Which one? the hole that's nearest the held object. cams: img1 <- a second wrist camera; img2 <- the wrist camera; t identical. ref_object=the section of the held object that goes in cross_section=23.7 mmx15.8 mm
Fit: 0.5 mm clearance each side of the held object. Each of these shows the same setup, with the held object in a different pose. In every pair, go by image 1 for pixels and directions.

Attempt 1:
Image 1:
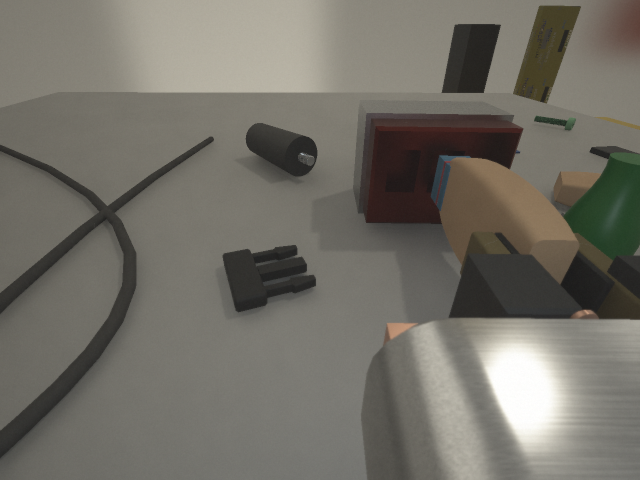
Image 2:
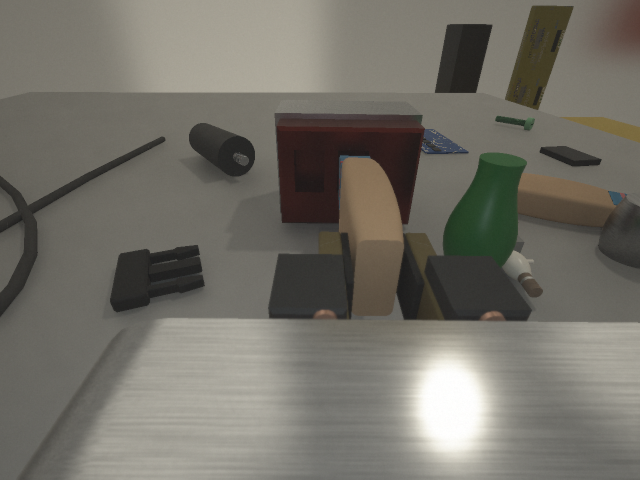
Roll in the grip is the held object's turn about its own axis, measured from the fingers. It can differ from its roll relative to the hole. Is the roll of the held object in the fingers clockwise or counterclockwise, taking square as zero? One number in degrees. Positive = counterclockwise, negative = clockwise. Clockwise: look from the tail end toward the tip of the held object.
0.0
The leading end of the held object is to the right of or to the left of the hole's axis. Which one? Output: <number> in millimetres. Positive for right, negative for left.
0
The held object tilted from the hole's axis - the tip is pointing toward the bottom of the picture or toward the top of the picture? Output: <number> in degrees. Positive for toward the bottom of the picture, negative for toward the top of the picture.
0.0
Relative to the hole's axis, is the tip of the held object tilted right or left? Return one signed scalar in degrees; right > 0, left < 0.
0.0
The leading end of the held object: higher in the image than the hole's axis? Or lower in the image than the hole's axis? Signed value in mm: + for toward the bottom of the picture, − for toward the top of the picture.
0
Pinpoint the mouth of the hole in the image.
[445, 172]
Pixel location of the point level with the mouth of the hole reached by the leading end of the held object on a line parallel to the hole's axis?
[445, 172]
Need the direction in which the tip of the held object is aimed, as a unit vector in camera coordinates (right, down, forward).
[0.00, -0.54, 0.84]

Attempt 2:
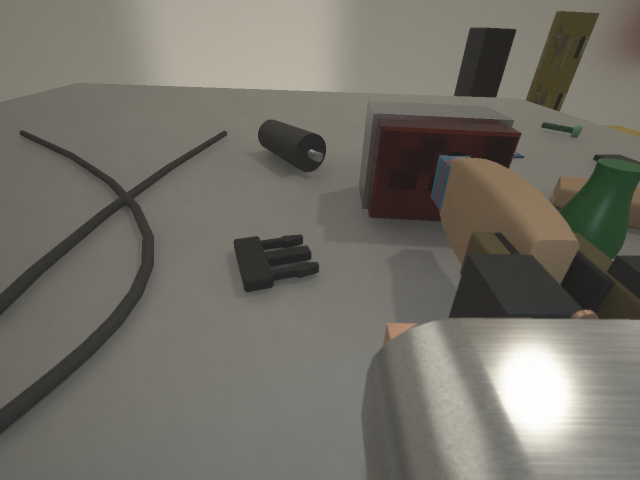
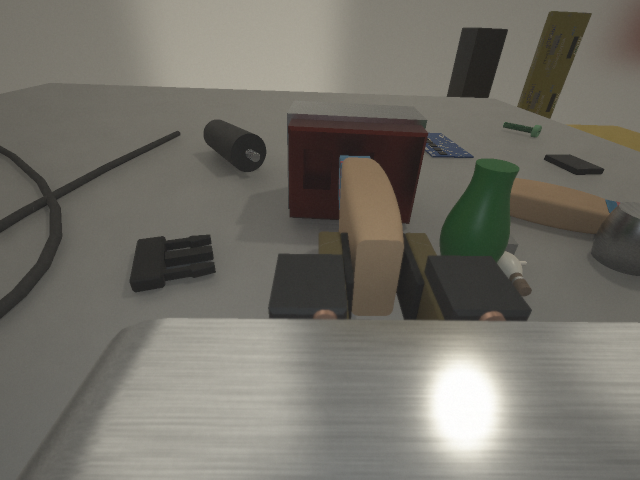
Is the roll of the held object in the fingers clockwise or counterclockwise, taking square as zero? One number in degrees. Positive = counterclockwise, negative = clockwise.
0.0
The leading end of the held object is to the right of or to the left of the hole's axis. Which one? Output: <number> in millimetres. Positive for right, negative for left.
-4
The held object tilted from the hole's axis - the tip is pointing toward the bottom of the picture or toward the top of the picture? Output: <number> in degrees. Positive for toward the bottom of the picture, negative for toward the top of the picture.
0.2
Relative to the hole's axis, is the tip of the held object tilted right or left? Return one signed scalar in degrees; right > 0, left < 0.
-2.1
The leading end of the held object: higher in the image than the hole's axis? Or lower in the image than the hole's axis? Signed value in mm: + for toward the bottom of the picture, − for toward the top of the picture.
-4
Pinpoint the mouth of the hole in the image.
[445, 172]
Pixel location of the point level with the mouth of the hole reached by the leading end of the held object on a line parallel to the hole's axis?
[440, 166]
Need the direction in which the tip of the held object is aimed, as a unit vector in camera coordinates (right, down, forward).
[0.00, -0.54, 0.84]
